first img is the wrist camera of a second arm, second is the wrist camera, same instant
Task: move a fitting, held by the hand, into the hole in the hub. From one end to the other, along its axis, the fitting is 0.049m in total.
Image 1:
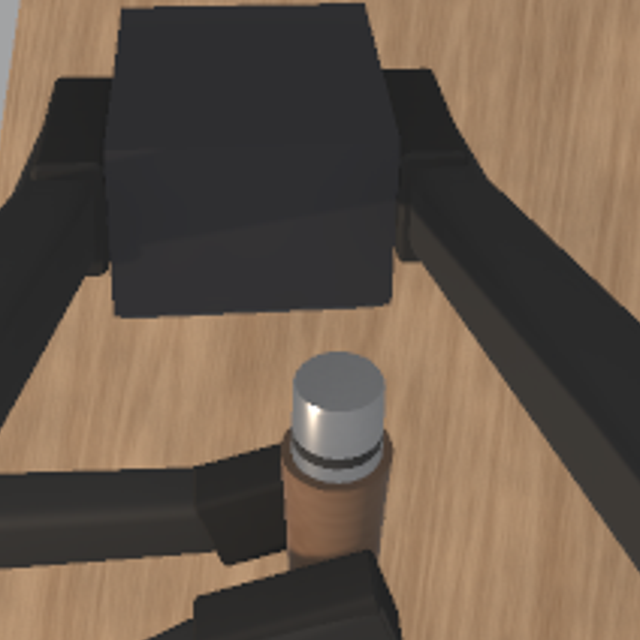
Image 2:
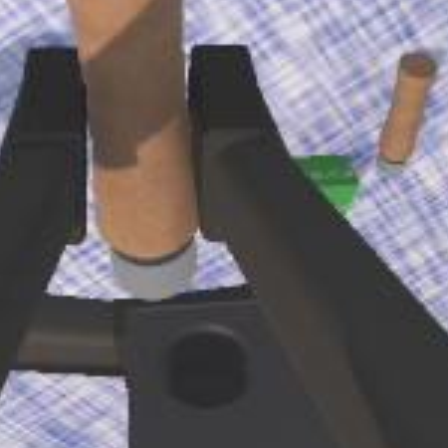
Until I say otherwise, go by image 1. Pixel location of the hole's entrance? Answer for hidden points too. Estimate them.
x=282, y=265
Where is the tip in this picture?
x=339, y=380
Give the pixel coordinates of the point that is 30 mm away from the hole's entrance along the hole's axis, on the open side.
x=279, y=465
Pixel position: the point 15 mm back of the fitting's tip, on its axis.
x=335, y=482
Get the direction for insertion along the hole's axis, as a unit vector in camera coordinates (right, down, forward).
[0.03, -0.90, -0.43]
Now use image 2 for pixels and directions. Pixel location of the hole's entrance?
x=206, y=366
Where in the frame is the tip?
x=155, y=266
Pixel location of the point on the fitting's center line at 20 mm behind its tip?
x=142, y=150
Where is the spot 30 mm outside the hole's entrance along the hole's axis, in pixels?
x=202, y=200
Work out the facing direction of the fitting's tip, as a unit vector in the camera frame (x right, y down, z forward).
[0.05, 0.81, 0.59]
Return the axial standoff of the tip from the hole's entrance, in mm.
11.9
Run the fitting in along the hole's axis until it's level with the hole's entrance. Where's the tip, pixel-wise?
x=159, y=327
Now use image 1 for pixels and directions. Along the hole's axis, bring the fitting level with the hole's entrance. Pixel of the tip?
x=342, y=295
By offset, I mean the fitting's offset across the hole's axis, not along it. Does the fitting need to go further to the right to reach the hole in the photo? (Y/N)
N
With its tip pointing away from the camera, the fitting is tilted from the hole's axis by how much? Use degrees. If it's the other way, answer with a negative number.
2
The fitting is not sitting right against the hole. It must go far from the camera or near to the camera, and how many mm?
Far from the camera, by 5.0 mm.
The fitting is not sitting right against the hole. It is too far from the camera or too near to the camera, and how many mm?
Too near to the camera, by 5.0 mm.
